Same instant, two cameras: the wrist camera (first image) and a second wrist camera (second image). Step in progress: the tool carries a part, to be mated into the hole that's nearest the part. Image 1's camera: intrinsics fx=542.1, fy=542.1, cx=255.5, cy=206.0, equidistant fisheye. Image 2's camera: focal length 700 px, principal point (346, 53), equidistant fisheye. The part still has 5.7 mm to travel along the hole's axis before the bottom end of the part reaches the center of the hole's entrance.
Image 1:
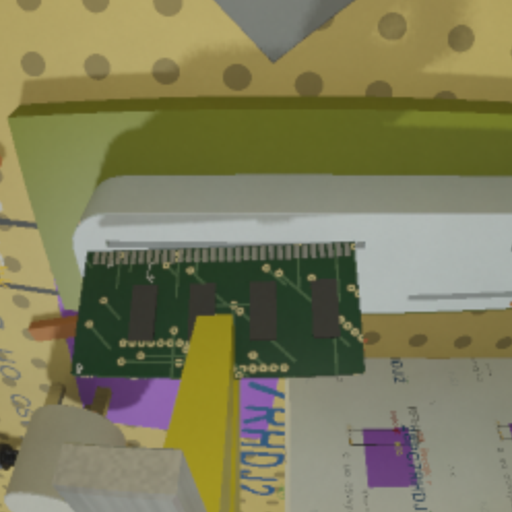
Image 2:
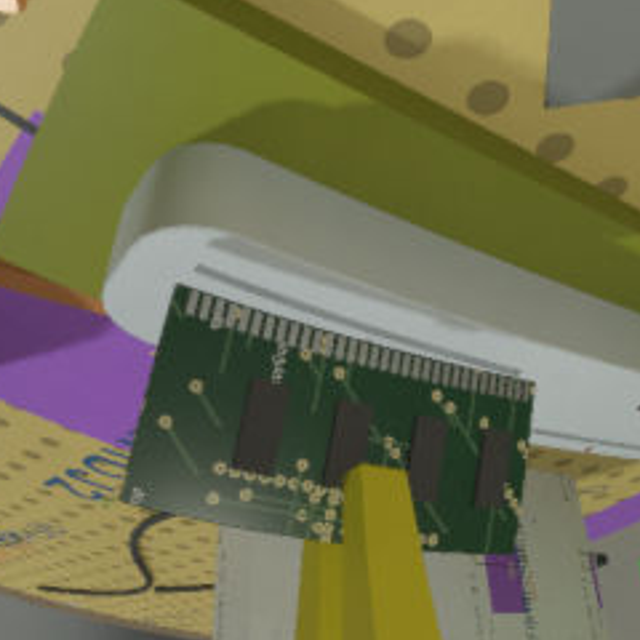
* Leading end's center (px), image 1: (216, 248)
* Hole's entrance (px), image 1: (233, 245)
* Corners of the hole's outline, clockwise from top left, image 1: (107, 240), (363, 242), (362, 249), (109, 247)
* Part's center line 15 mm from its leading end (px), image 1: (214, 305)
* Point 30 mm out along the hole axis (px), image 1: (224, 333)
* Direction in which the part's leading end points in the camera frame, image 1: [0.00, -0.86, 0.51]
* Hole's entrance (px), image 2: (378, 332)
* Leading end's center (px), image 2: (376, 344)
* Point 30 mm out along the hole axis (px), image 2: (392, 497)
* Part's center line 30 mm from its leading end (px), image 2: (342, 528)
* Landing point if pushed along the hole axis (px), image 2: (374, 315)
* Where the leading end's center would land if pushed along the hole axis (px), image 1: (218, 233)
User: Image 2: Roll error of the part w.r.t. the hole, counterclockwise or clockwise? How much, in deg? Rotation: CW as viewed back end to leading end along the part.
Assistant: Counterclockwise, 4°
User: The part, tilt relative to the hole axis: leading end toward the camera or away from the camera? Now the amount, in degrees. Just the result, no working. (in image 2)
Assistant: Toward, 20°
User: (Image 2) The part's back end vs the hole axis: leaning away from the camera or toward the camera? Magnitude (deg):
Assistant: Away, 20°
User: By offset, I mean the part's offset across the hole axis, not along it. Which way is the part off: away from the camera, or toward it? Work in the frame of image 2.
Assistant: toward
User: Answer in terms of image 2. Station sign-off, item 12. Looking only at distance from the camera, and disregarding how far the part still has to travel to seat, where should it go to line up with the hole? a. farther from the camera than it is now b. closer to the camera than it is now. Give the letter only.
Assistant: a
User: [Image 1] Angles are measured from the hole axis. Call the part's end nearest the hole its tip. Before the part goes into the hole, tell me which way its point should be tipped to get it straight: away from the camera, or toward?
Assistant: Away
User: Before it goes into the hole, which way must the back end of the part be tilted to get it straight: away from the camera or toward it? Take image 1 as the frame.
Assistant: The back end must be tilted 24° toward the camera.
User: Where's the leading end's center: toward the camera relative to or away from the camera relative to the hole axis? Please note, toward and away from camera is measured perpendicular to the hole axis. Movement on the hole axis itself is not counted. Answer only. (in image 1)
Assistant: Toward
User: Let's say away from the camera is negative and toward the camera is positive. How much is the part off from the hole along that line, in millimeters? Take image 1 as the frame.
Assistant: +3.2 mm
